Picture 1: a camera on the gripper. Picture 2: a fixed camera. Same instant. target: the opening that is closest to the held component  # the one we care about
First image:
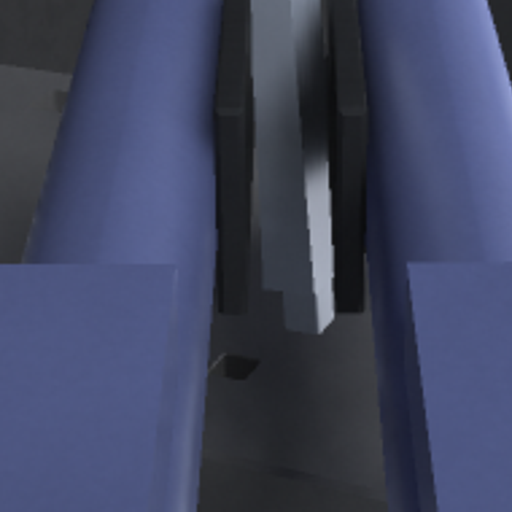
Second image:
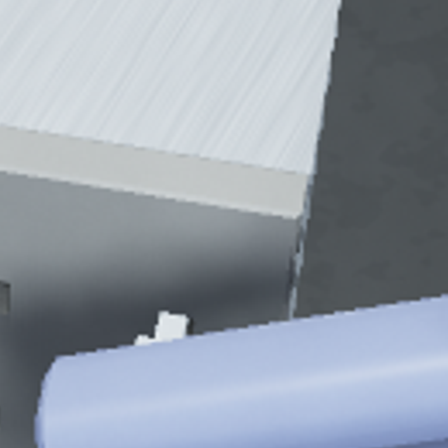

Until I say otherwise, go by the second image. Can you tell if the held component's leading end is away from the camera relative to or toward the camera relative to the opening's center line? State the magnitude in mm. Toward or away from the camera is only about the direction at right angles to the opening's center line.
toward, 8.9 mm
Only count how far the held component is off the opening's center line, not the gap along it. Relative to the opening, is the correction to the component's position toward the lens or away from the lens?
Away from the lens
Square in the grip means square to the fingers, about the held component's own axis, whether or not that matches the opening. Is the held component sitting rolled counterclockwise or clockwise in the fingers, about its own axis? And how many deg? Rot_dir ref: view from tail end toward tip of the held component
clockwise, 24.7°
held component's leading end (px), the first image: (309, 323)
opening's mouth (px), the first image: (234, 366)
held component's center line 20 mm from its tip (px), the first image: (295, 141)
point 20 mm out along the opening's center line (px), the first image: (225, 196)
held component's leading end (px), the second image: (173, 322)
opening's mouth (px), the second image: (177, 326)
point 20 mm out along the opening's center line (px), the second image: (156, 433)
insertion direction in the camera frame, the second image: [0.19, -0.69, 0.69]
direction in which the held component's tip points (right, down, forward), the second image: [0.23, -0.73, 0.64]
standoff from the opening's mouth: 7.0 mm
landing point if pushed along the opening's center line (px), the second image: (181, 286)
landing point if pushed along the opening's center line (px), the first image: (311, 382)
